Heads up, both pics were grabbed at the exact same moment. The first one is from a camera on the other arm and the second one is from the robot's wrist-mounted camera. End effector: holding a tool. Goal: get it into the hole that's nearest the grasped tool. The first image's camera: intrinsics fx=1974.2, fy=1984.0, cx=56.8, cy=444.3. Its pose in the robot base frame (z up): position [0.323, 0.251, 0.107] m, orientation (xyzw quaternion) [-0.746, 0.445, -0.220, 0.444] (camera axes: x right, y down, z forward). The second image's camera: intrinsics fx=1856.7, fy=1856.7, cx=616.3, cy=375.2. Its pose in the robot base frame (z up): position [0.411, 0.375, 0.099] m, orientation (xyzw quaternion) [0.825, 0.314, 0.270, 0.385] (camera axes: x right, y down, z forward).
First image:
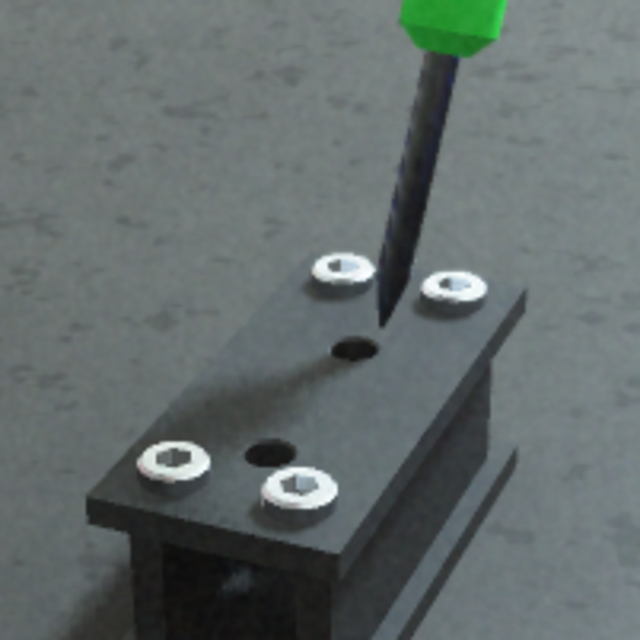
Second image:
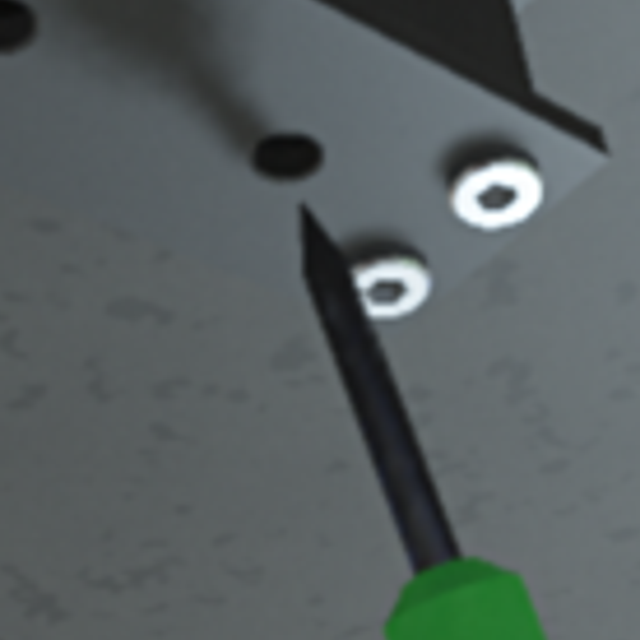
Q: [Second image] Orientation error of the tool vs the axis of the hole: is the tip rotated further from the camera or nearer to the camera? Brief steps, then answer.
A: If it were straight, the tool would be seen about 49° from end-on
It's seen about 67° from end-on
Its rear end leans 67 - 49 = 18° further from the camera, so its tip points nearer to the camera
So: nearer

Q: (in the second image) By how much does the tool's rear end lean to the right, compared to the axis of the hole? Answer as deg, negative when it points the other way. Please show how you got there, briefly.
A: Tip at (301, 203)
20 mm back along its center line: (411, 493)
If it were straight, that would be at (339, 469)
The difference has a component of 69.0 px to the right
At about 17.25 px/mm, that's 69.0 / 17.25 = 4.0 mm
Its rear end leans asin(4.0 / 20) = 12° that way, so its tip points to the left
So: 12

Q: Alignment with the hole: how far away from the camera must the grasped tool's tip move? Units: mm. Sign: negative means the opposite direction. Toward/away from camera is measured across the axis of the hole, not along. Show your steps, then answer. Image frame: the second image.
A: The second image: tip at (301, 203), hole at (286, 158)
The first image: tip at (381, 327), hole at (353, 348)
Let g be the gap along the axis, d the offset away from the second image's camera, and s the offset to the right in the second image
s ≈ 0.5 mm
In the second image it looks 2.9 mm out along the axis: 0.74 g + 0.67 d = 2.9
In the first image it looks 2.5 mm across the axis (right is positive): 0.93 d - 0.38 s = 2.5
Solving: g = 1.3 mm, d = 2.9 mm
So: -2.9
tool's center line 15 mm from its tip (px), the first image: (417, 166)
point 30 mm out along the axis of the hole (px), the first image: (356, 31)
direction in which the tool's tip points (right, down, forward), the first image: [-0.18, 0.95, 0.25]
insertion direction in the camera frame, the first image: [0.07, 0.86, 0.51]
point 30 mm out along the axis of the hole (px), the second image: (346, 577)
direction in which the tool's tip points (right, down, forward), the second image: [-0.37, -0.90, 0.25]
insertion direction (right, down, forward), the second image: [-0.20, -0.80, 0.56]
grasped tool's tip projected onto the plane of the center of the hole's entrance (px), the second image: (299, 188)
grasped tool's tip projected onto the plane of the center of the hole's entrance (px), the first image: (381, 340)

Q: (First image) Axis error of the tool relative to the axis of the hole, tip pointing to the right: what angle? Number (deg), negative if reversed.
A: -11

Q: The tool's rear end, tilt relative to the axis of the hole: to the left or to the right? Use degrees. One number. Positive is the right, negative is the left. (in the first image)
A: 11
